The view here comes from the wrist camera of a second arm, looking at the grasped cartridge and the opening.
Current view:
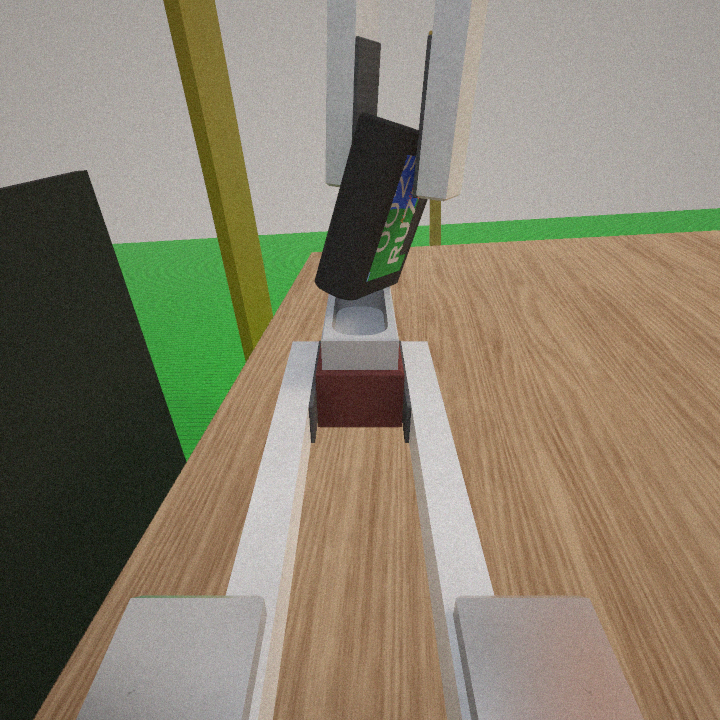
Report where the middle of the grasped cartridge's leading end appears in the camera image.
(358, 283)

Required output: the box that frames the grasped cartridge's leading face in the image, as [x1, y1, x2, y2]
[317, 269, 394, 300]

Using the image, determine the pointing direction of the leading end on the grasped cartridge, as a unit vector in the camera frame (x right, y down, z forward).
[-0.29, 0.84, 0.46]

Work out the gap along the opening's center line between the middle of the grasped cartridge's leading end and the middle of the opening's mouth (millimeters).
3 mm

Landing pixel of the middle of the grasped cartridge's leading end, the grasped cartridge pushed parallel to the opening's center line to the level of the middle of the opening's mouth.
(358, 294)

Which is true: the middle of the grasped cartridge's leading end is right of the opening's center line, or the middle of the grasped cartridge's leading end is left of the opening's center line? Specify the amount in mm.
0 mm

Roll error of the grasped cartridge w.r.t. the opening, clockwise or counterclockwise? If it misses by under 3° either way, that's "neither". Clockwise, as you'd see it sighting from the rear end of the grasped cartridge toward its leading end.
clockwise

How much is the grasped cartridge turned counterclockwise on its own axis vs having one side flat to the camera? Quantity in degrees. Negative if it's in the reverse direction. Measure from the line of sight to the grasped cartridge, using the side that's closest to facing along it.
-23

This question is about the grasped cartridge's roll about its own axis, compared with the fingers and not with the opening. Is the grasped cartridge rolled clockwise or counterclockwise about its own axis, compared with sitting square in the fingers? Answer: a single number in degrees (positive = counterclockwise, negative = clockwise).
1

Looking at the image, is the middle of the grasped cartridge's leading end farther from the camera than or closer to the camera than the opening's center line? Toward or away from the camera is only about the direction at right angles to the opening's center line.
farther

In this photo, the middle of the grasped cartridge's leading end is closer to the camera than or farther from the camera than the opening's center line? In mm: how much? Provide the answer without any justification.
farther, 9 mm
